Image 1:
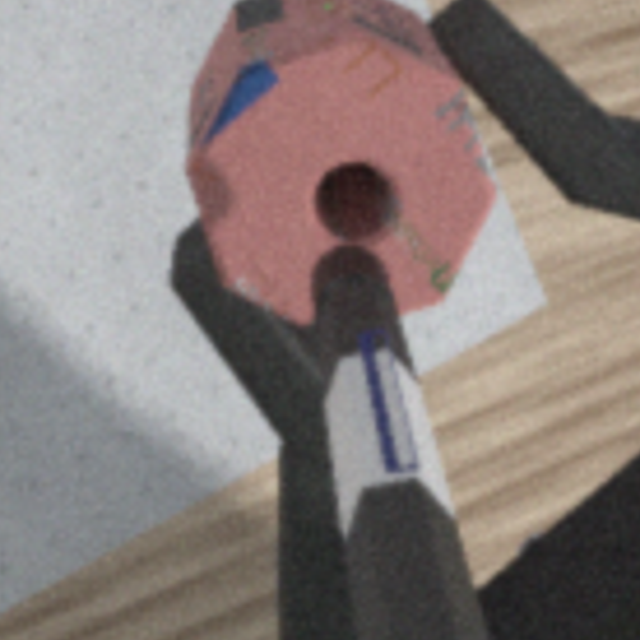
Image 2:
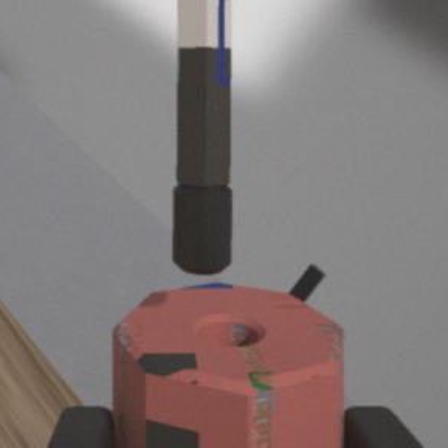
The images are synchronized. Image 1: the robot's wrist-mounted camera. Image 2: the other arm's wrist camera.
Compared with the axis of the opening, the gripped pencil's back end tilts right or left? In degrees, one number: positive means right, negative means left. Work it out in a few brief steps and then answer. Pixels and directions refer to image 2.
Leading end at (201, 268)
30 mm back along its center line: (204, 29)
If it were straight, that would be at (202, 29)
The difference has a component of 1.4 px right
At about 7.99 px/mm, that's 1.4 / 7.99 = 0.2 mm
Its back end leans asin(0.2 / 30) = 0° that way
Answer: 0

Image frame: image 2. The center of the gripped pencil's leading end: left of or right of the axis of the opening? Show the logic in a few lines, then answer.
Leading end at (201, 268), opening at (228, 329)
Gap along the axis ≈ 9.0 mm
Pushed straight in, it lands at (201, 338)
Its miss has a component of 27.3 px left
Scale that way ≈ 7.82 px/mm
Offset = 27.3 / 7.82 = 3.5 mm
Answer: Left

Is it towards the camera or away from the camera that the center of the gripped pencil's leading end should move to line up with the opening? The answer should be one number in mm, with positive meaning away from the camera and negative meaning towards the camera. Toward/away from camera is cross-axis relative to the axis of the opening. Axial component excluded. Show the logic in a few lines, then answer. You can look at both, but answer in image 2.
Image 2: leading end at (201, 268), opening at (228, 329)
Image 1: leading end at (349, 280), opening at (353, 203)
Let g be the gap along the axis, d the offset away from image 2's camera, and s the offset to the right in image 2
s ≈ -3.5 mm
In image 2 it looks 6.9 mm out along the axis: 0.91 g + 0.41 d + 0.01 s = 6.9
In image 1 it looks 6.6 mm out along the axis: 0.31 g - 0.9 d - 0.32 s = 6.6
Solving: g = 9.0 mm, d = -3.0 mm
Answer: 3.0

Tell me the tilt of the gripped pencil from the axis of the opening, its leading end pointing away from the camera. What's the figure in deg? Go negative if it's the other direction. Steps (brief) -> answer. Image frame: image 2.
If it were straight, the gripped pencil would be seen about 71° from end-on
It's seen about 73° from end-on
Its back end leans 73 - 71 = 2° away from the camera, so its leading end points towards the camera
Answer: -2
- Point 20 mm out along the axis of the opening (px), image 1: (372, 274)
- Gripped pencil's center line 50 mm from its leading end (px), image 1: (399, 527)
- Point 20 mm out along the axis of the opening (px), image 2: (229, 177)
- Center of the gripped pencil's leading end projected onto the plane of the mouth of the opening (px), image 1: (341, 248)

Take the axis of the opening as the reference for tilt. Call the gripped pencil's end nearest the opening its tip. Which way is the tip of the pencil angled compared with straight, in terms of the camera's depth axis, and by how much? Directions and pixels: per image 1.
Away from the camera, 2°

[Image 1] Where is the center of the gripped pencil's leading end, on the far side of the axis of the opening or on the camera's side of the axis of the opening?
Far side

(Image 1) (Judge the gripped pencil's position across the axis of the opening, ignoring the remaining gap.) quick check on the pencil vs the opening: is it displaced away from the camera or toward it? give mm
away from the camera, 4.1 mm
